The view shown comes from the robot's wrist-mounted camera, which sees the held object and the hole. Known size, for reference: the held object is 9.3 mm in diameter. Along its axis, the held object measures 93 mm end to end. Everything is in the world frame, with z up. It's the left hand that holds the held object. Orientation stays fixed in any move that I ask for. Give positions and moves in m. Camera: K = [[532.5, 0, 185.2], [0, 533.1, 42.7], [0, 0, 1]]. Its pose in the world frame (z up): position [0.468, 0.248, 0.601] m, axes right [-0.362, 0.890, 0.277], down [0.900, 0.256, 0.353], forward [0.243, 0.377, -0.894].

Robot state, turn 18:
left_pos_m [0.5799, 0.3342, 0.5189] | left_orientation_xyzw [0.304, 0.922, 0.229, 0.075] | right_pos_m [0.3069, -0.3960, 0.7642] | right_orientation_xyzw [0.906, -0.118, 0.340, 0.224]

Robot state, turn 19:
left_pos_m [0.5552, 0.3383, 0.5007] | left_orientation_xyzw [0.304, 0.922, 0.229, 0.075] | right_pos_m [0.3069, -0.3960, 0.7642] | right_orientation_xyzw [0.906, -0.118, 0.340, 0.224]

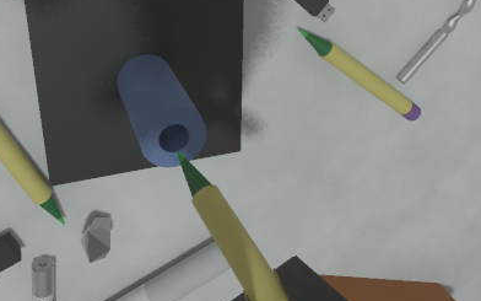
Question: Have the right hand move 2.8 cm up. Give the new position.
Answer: [0.3069, -0.3960, 0.7922]
